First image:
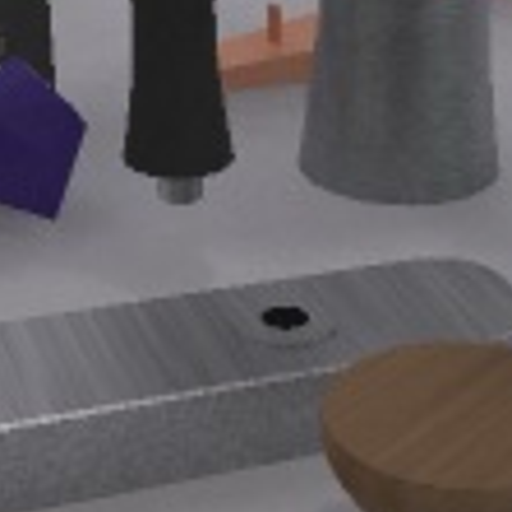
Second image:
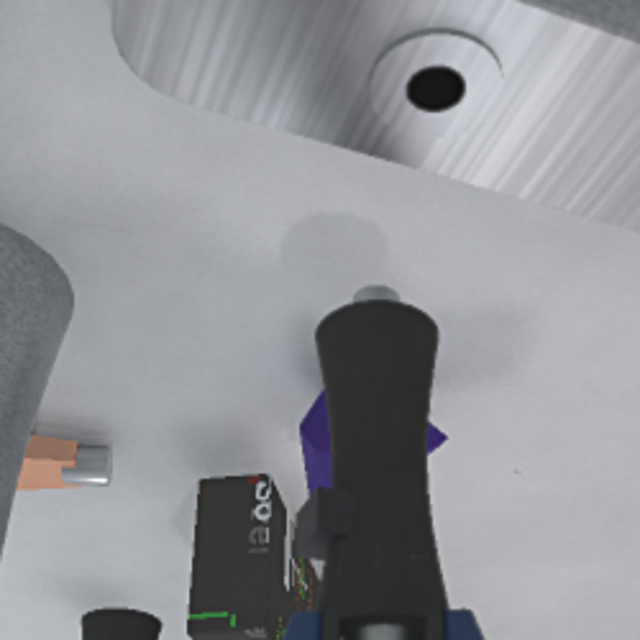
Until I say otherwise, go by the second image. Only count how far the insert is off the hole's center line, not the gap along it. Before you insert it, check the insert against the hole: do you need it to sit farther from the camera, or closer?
Closer

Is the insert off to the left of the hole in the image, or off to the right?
It's off to the left.

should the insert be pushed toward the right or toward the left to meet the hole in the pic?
toward the right

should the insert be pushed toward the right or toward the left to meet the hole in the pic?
toward the right
